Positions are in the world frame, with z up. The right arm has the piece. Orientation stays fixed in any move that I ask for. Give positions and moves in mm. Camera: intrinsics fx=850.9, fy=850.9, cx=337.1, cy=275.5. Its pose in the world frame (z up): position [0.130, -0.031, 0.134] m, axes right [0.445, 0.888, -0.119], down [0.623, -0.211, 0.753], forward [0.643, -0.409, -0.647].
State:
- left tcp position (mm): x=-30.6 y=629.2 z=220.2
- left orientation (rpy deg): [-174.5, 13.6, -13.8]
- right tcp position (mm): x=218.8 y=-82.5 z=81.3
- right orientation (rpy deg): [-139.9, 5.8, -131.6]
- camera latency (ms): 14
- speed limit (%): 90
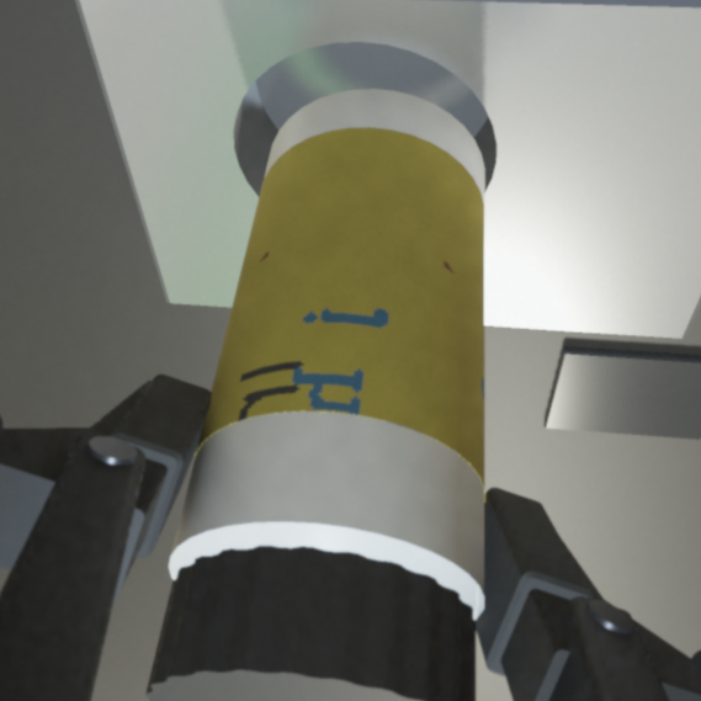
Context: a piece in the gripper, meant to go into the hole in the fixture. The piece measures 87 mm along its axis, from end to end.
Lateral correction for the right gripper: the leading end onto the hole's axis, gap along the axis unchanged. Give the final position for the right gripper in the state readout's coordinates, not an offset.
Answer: x=215.4 y=-83.5 z=81.3
